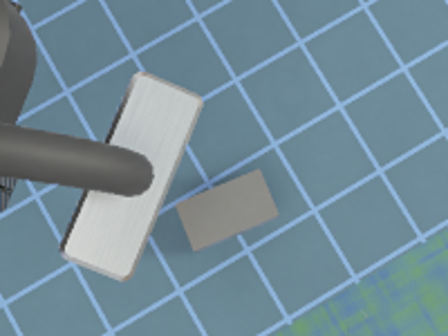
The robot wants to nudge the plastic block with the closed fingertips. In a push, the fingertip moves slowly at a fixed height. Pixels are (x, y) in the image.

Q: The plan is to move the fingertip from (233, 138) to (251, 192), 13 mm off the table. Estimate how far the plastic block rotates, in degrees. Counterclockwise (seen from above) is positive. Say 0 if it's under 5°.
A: -33
